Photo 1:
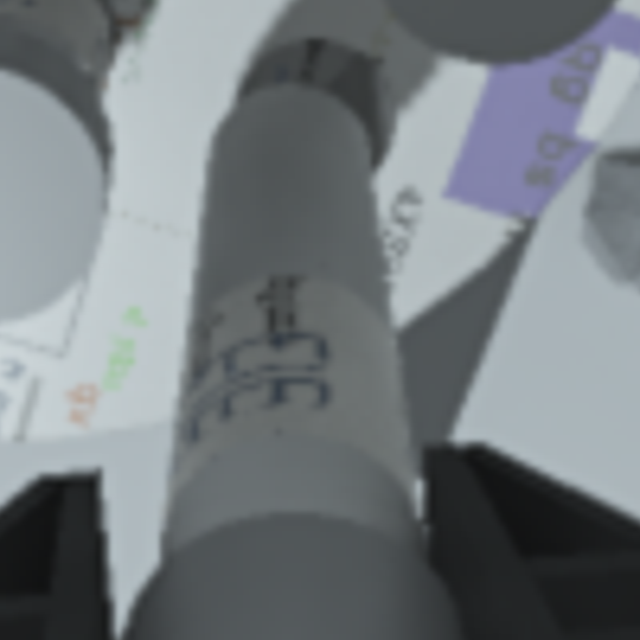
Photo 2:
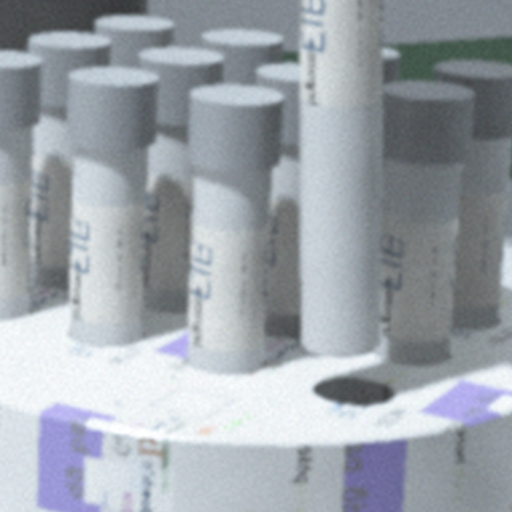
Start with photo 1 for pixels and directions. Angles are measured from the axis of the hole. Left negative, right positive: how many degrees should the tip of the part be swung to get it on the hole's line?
-3°
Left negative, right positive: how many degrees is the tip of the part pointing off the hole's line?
3°
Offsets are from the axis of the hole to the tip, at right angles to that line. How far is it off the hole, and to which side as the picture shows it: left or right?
3.1 mm to the left
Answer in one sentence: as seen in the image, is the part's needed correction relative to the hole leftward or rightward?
Its needed correction is rightward.
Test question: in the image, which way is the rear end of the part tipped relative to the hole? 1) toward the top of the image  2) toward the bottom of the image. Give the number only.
2
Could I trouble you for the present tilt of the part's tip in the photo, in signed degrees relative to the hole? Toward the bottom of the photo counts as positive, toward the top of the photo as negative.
-2°
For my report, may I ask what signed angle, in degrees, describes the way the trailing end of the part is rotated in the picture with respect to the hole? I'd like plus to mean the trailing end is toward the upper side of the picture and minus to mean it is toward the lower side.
-2°
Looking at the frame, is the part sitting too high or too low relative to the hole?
Too low
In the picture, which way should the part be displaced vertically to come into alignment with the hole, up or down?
Up
